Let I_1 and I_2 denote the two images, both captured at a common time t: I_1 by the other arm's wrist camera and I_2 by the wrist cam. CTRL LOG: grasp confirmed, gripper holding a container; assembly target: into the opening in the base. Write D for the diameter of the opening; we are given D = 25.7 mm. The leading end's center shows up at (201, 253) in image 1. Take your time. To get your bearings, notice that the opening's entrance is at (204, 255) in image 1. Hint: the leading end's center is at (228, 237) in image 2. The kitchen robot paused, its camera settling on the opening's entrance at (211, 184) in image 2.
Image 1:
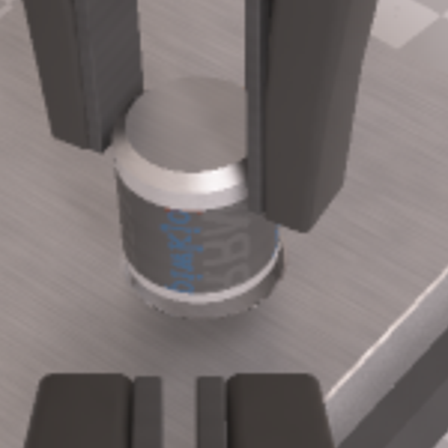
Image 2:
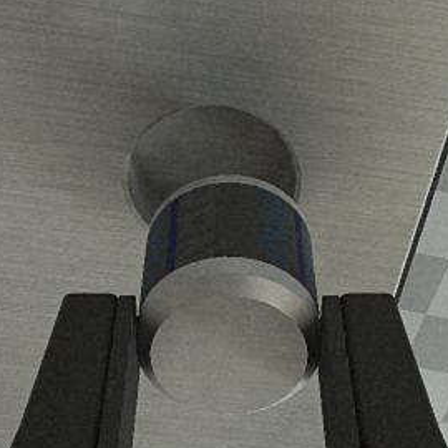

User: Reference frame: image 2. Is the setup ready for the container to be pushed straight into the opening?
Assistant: Not yet. Shift the container 3 mm left and 5 mm closer to the camera. Then push it straight in.
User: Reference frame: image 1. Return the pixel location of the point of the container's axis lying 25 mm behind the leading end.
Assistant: (195, 134)
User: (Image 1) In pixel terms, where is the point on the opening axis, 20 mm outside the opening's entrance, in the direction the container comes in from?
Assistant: (200, 165)
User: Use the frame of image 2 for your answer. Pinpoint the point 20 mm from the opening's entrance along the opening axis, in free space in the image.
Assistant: (209, 262)
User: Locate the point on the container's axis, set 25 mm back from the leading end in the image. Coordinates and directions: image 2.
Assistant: (228, 347)
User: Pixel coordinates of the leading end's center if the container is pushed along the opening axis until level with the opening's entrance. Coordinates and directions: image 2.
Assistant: (228, 213)
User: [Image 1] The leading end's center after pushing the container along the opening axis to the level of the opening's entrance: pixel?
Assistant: (202, 281)
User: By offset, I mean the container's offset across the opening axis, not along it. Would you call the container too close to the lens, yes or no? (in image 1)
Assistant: Yes
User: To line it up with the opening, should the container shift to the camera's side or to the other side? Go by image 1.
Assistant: the other side
